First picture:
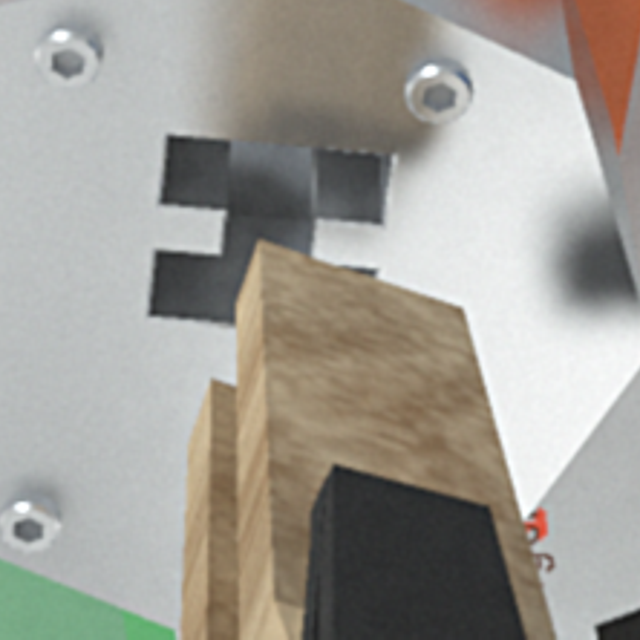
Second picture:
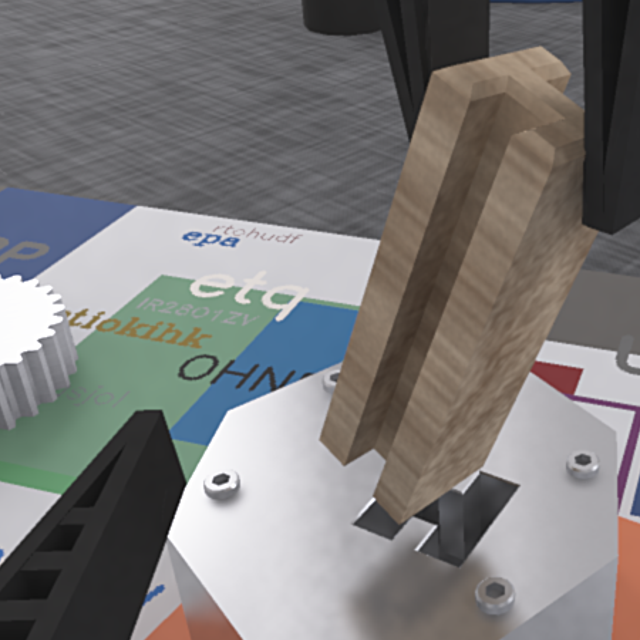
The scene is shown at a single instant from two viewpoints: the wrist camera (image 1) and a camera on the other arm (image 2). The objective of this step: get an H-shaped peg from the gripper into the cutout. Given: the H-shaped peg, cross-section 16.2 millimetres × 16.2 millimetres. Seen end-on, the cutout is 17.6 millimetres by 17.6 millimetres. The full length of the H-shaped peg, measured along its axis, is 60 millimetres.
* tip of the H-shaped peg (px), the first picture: [325, 370]
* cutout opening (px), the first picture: [268, 239]
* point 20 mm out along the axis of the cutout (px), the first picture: [263, 420]
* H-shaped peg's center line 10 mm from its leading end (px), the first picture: [331, 422]
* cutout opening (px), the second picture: [437, 503]
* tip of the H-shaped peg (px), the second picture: [401, 458]
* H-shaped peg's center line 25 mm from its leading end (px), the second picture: [451, 332]
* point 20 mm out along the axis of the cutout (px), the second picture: [432, 394]
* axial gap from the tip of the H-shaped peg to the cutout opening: 11 mm
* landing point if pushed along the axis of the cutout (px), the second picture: [405, 519]
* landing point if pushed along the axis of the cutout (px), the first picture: [325, 269]
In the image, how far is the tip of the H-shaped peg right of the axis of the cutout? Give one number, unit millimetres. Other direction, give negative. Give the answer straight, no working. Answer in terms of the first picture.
4
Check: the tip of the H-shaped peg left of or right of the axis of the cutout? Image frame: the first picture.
right
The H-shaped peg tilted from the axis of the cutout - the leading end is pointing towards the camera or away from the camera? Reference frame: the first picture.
away
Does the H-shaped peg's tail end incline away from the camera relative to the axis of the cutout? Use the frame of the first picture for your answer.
no
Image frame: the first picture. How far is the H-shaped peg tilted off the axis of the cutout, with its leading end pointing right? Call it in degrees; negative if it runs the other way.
-2
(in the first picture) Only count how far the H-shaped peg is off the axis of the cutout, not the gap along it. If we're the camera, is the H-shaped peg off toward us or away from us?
away from us
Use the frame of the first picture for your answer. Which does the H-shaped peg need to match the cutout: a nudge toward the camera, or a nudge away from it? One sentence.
It needs a nudge toward the camera.
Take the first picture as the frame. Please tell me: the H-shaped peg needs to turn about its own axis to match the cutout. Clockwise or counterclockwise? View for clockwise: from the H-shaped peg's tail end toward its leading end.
counterclockwise
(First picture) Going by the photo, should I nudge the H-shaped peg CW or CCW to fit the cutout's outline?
Nudge it 13° CCW.
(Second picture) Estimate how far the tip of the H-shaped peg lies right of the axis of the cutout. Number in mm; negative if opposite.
-5
